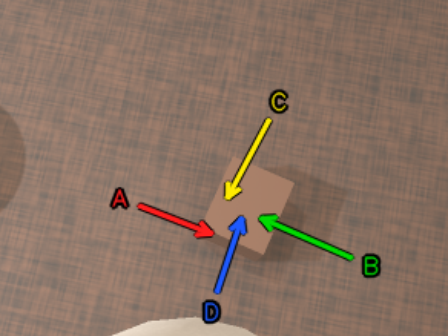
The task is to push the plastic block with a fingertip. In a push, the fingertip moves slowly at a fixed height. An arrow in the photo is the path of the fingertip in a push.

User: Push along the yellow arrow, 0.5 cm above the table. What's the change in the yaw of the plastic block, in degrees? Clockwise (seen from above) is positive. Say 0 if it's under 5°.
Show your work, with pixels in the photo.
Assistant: The push goes from [268, 120] to [227, 197].
In the photo, it goes mostly down.
The center of mass is at [244, 210].
The push's line passes left of the center of mass.
Pushing down, left of the center of mass, turns it counterclockwise.
Answer: -39
